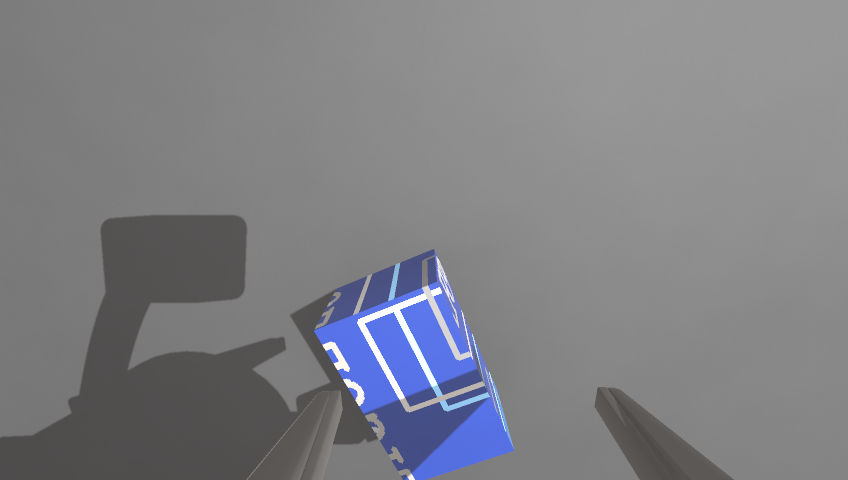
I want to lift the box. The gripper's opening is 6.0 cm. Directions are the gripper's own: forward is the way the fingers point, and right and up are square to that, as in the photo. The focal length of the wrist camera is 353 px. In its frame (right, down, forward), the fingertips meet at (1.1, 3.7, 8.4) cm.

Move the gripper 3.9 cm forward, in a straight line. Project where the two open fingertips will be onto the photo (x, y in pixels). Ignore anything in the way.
(366, 317) and (542, 314)

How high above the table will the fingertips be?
1.7 cm

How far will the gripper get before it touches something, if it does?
About 2.7 cm

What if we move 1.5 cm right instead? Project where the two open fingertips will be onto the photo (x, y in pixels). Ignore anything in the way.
(404, 398) and (657, 395)

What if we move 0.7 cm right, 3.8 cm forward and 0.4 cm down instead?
(386, 327) and (561, 324)

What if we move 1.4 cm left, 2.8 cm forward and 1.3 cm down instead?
(321, 370) and (506, 368)

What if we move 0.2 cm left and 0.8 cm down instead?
(336, 425) and (582, 422)
